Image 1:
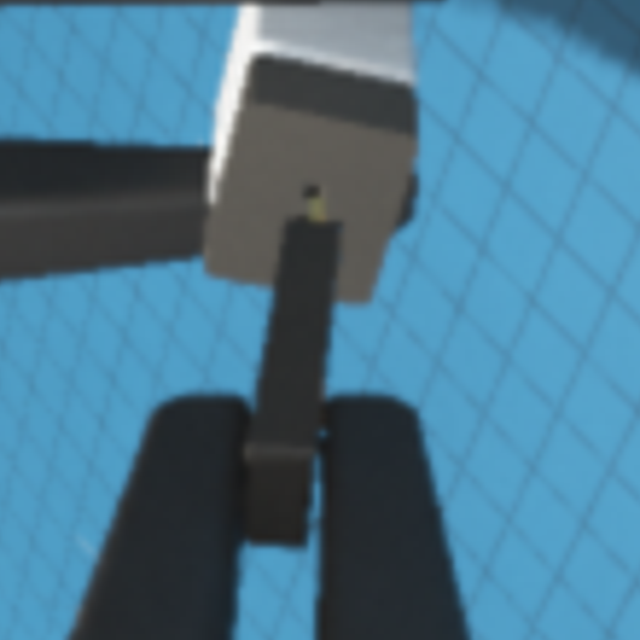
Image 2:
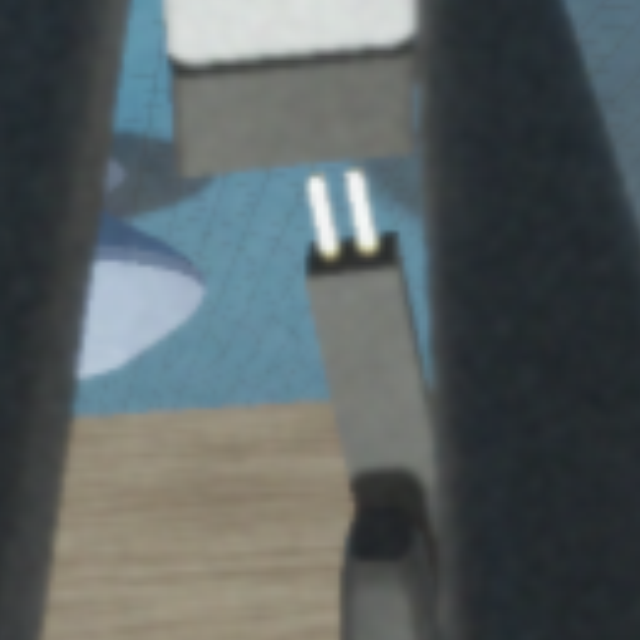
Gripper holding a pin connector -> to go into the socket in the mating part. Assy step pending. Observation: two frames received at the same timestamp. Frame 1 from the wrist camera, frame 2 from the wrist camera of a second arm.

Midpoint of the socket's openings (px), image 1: (309,208)
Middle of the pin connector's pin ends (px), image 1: (316,221)
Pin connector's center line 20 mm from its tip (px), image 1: (295,370)
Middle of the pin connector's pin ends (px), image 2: (334,174)
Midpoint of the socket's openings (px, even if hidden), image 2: (287,103)
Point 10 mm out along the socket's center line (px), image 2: (292,232)
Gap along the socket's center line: 0.0057 m
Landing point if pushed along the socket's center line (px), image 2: (332,100)
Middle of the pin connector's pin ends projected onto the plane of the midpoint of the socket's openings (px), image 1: (317,174)
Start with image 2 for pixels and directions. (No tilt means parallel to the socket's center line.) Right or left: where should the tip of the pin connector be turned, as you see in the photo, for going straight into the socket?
right
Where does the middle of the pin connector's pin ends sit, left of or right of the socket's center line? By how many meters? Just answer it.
0.0028 m right
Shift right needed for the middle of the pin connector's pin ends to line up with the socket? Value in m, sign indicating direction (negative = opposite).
-0.0028
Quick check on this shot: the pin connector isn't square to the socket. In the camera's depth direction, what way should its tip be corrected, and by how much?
Toward the camera, 4°
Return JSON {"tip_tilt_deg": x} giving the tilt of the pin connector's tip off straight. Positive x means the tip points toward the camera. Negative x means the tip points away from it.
{"tip_tilt_deg": -4}
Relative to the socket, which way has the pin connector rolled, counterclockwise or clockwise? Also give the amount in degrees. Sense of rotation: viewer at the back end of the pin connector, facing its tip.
Unclear from this view: probably between 10° clockwise and 18° counterclockwise. I'd look again from closer, or from another side.
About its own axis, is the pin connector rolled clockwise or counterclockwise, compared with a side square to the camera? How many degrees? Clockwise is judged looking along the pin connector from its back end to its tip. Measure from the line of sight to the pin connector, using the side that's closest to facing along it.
Unclear from this view: probably between 14° clockwise and 22° counterclockwise. I'd look again from closer, or from another side.
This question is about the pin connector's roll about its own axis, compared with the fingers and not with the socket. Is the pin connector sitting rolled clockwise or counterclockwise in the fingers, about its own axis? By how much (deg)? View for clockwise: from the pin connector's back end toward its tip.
Hard to tell from this view: somewhere between 12° clockwise and 17° counterclockwise. I'd look again from closer, or from another side.
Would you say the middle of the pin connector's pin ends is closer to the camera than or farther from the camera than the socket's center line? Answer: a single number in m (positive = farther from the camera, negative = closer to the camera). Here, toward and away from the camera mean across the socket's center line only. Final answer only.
0.0002
